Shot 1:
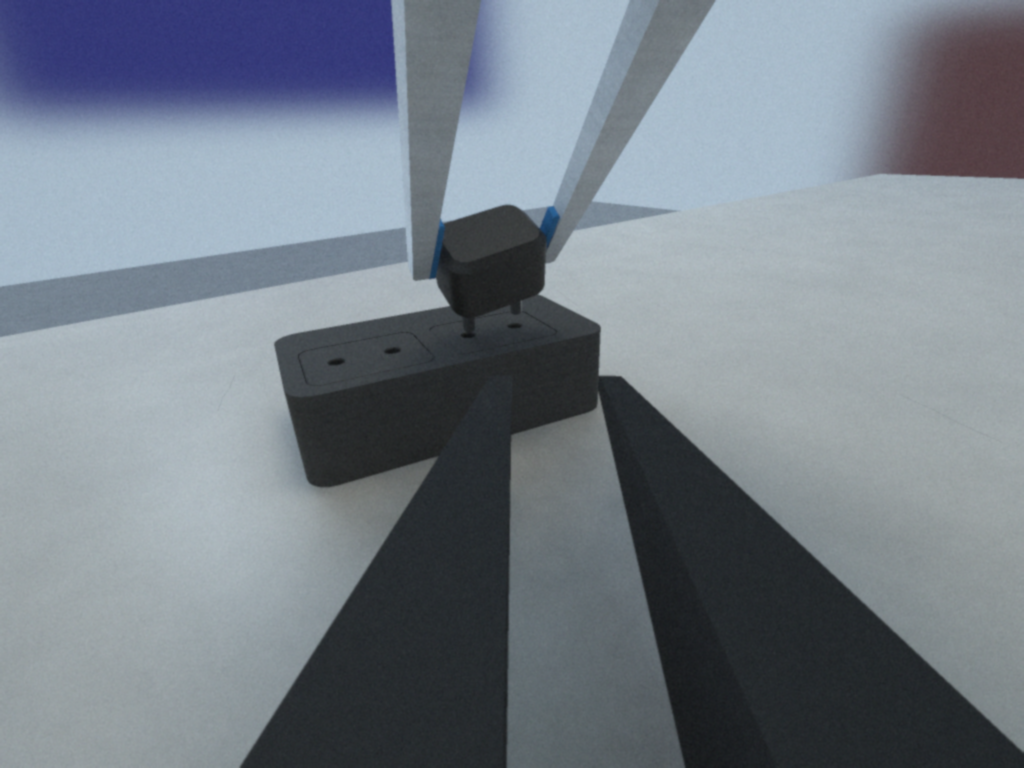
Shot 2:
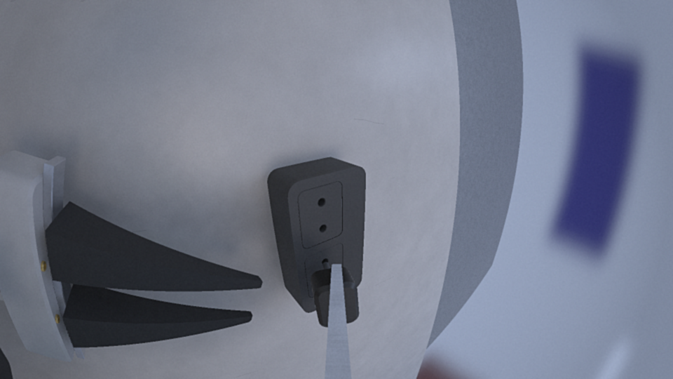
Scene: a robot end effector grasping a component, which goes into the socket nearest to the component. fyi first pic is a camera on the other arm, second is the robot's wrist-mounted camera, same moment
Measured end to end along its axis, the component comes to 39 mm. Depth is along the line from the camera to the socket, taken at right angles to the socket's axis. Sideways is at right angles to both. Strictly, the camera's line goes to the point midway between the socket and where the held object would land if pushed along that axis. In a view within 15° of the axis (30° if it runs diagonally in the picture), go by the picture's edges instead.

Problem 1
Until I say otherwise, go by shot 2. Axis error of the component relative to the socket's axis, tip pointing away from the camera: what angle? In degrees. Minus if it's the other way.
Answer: 22

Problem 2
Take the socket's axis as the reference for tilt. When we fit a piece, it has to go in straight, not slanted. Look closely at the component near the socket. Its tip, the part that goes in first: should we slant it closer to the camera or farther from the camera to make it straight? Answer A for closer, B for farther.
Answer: A

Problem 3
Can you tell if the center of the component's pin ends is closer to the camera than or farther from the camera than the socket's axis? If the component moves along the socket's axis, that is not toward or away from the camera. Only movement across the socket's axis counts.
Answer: closer

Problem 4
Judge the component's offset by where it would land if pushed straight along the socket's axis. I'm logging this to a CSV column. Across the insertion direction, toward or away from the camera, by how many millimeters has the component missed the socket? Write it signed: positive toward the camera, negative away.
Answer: 1.0

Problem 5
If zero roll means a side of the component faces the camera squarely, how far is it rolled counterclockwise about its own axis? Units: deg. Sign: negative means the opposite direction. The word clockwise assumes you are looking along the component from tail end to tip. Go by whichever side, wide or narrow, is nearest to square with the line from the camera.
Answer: -9

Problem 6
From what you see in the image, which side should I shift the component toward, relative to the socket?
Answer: The right

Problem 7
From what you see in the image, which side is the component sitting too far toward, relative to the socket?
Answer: The left

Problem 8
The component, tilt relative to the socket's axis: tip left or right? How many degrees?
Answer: 15 degrees right
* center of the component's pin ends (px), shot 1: (493, 320)
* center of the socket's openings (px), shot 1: (492, 330)
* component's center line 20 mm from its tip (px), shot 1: (490, 278)
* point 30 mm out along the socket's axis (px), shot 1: (487, 249)
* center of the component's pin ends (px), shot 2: (327, 275)
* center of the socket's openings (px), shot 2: (325, 271)
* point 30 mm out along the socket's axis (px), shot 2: (351, 294)
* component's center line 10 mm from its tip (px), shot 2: (329, 282)
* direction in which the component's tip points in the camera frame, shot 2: [-0.20, -0.19, 0.96]
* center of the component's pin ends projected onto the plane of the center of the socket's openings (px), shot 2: (323, 272)
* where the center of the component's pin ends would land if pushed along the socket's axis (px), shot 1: (493, 331)

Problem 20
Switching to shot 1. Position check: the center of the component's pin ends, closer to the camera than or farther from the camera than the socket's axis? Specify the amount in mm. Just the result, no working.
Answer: 1.6 mm closer

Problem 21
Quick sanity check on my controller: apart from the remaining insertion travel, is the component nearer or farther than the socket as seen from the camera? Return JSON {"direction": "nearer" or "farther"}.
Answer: {"direction": "nearer"}
